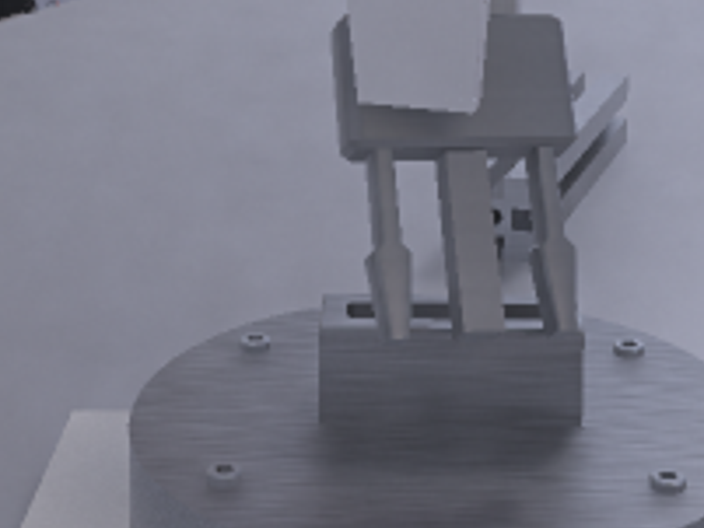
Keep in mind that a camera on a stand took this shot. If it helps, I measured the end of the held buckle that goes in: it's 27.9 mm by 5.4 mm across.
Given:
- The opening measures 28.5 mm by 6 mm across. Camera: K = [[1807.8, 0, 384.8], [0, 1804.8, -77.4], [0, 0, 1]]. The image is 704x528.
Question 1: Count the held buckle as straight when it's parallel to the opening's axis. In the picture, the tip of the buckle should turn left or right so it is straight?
left
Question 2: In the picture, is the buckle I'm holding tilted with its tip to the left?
No
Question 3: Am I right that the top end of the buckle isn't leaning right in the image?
Yes
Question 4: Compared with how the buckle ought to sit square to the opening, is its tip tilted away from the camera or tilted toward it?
Toward it
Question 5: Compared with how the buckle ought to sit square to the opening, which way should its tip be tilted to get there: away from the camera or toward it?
Away from the camera
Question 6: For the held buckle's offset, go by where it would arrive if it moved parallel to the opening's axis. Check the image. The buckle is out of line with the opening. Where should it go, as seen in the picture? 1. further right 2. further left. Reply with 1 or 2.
2
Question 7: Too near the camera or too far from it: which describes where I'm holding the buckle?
Too near the camera.
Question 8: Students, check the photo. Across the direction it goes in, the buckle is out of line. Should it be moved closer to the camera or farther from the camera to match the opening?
Farther
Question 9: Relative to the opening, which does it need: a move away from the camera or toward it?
away
